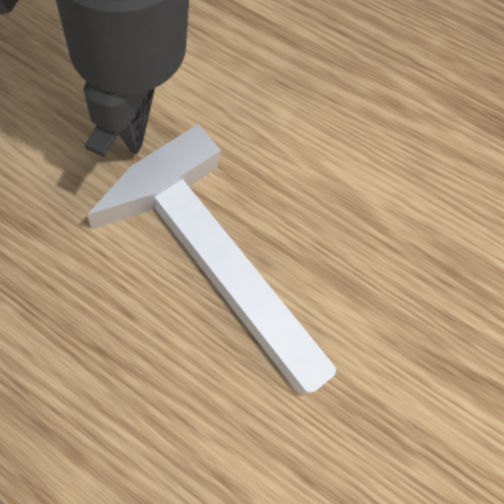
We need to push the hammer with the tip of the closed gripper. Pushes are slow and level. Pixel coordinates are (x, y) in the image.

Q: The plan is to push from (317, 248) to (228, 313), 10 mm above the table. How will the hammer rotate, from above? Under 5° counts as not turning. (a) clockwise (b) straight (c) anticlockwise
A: a
